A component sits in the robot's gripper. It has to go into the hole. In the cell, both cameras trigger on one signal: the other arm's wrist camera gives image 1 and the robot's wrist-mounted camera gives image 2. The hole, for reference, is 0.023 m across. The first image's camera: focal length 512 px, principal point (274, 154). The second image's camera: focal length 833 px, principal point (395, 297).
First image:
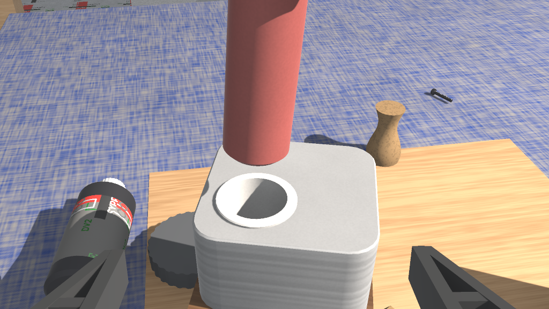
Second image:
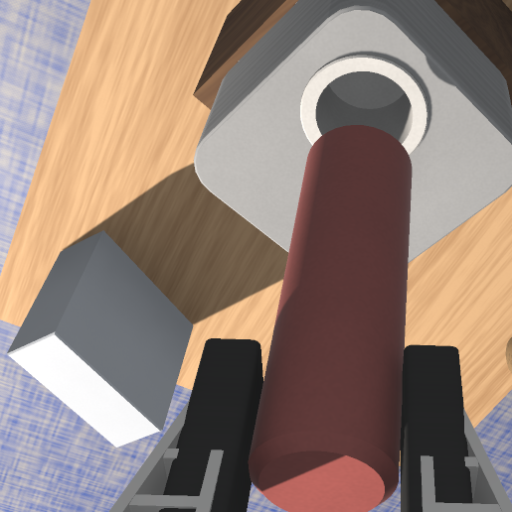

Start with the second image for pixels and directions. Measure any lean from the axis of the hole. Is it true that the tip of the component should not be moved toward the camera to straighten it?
Yes
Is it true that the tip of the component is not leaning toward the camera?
No
